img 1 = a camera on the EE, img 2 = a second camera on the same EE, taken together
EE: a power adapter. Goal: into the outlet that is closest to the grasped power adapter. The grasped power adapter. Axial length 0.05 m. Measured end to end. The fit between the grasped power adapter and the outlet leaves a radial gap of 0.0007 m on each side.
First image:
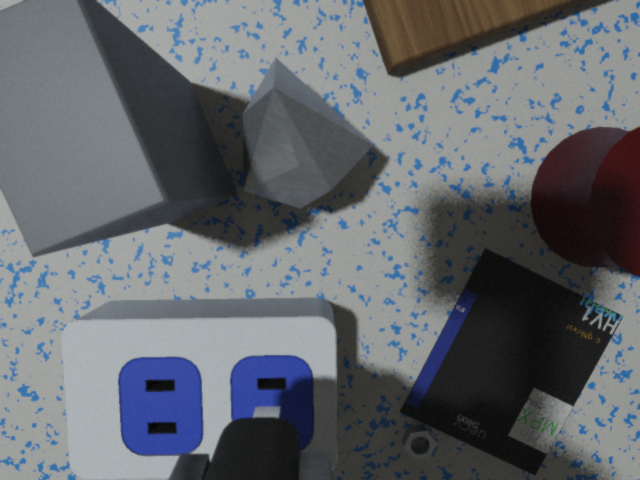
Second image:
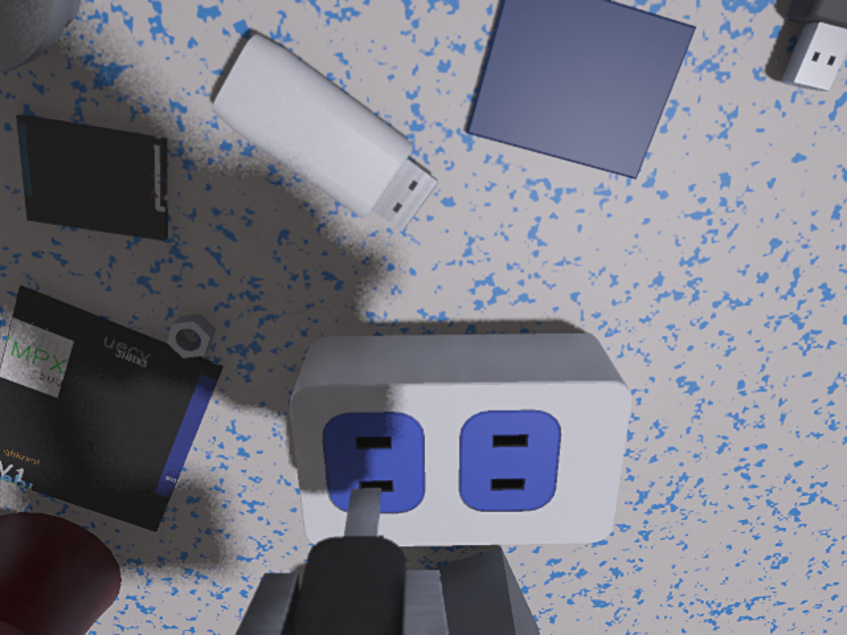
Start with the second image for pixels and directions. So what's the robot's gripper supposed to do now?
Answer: It's lined up and straight, so slide it straight in.
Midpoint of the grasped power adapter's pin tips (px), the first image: (268, 432)
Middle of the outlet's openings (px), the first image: (272, 405)
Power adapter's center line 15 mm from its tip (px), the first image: (263, 464)
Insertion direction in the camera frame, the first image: [-0.01, -0.10, 0.99]
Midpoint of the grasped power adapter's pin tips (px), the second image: (367, 514)
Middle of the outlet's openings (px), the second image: (374, 465)
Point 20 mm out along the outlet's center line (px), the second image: (368, 525)
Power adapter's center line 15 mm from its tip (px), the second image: (361, 568)
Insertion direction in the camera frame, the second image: [-0.02, -0.41, 0.91]
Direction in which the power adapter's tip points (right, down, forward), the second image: [-0.02, -0.41, 0.91]
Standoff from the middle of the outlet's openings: 16.7 mm
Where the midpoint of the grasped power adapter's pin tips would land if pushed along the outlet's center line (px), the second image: (373, 465)
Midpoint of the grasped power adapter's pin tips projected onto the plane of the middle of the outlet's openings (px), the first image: (273, 405)
